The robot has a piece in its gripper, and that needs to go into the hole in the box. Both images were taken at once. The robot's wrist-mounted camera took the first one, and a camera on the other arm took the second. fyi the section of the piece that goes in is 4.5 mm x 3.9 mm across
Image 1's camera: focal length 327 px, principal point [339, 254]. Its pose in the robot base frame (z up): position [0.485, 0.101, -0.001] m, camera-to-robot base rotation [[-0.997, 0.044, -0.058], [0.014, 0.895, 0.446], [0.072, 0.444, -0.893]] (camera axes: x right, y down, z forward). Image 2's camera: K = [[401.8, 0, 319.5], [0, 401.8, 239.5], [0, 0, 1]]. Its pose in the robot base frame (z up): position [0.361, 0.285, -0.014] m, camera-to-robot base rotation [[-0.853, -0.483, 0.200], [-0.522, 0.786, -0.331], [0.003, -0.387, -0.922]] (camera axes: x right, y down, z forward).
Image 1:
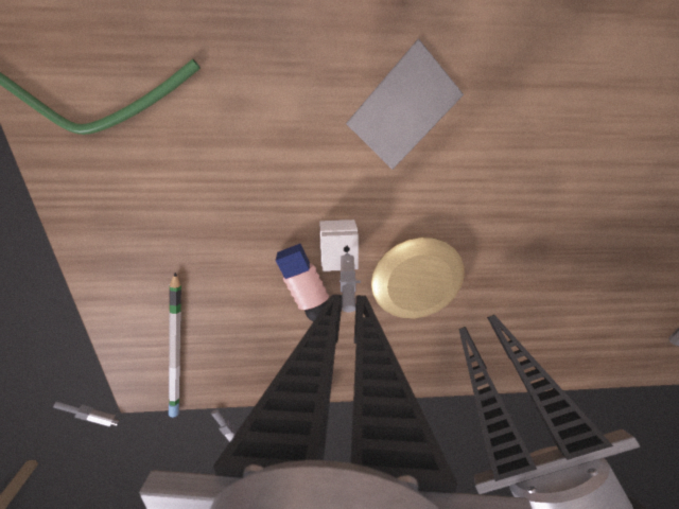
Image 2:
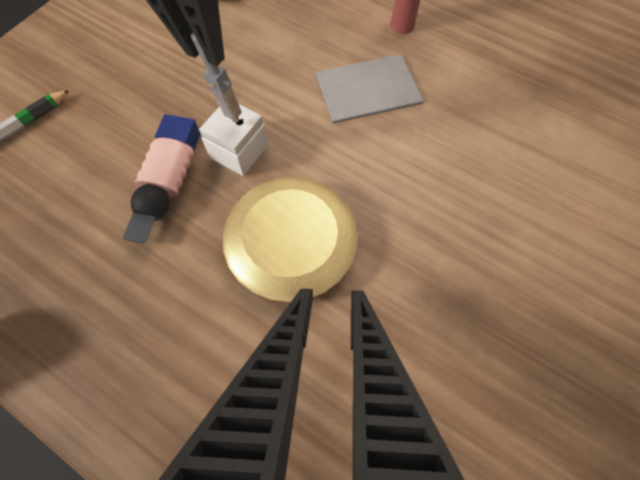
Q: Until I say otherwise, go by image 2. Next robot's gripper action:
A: Tilt the piece's rear end 6° right, pivoting on its tip. Shift the piece 1.6 mm right and 1.4 mm farther from the camera. Then push it straight in.
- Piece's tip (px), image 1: [347, 255]
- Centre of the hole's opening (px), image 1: [346, 249]
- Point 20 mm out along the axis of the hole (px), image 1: [349, 264]
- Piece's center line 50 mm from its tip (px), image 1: [348, 308]
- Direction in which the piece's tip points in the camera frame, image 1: [0.00, -0.51, 0.86]
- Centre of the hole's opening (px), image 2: [239, 122]
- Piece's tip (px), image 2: [235, 119]
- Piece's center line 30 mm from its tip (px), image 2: [215, 75]
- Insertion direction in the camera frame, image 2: [0.00, 0.39, 0.92]
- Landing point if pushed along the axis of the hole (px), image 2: [237, 125]
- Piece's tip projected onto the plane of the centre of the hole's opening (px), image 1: [346, 252]
